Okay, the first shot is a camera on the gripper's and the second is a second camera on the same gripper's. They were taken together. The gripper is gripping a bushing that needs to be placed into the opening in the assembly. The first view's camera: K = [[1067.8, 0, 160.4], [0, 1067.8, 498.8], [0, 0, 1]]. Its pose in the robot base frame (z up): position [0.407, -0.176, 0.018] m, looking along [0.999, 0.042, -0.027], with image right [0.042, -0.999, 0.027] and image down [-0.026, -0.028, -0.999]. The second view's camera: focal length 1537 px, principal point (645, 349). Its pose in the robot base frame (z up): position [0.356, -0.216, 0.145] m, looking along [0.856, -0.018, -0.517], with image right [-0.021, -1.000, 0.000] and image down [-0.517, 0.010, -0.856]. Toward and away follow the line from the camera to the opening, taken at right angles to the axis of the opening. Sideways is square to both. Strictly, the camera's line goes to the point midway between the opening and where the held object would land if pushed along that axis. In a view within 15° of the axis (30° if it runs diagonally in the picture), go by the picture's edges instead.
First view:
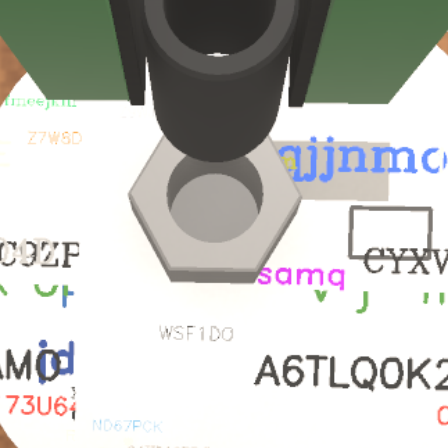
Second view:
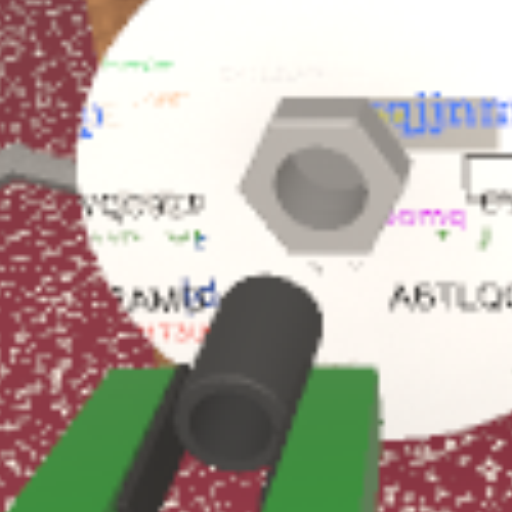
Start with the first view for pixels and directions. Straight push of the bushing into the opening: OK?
Yes. It's lined up and straight, so slide it straight in.
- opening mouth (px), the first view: (214, 194)
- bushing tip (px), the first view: (216, 98)
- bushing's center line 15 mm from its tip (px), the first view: (218, 36)
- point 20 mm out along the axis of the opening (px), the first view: (216, 148)
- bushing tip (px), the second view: (270, 321)
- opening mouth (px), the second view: (321, 189)
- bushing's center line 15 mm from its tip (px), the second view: (244, 390)
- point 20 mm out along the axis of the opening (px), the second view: (295, 257)
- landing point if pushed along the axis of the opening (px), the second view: (320, 189)
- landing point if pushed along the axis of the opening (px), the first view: (213, 194)
